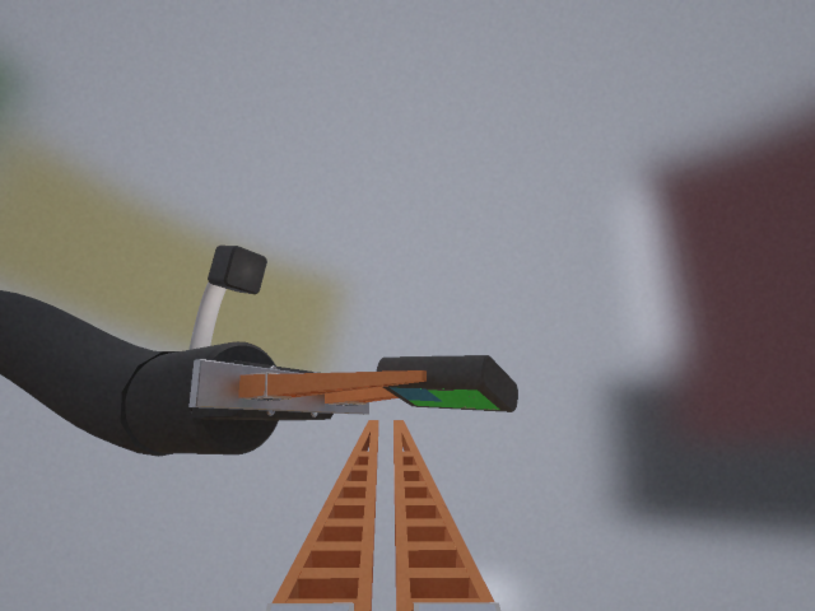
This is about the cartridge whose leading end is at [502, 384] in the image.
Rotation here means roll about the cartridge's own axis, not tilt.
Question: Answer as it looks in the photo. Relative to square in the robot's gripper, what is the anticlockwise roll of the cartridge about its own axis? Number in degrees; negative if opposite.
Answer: -16.7

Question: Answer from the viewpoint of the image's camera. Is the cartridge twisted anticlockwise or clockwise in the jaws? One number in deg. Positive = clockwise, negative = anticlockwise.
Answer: 16.7

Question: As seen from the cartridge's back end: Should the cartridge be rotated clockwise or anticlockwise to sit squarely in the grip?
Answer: clockwise
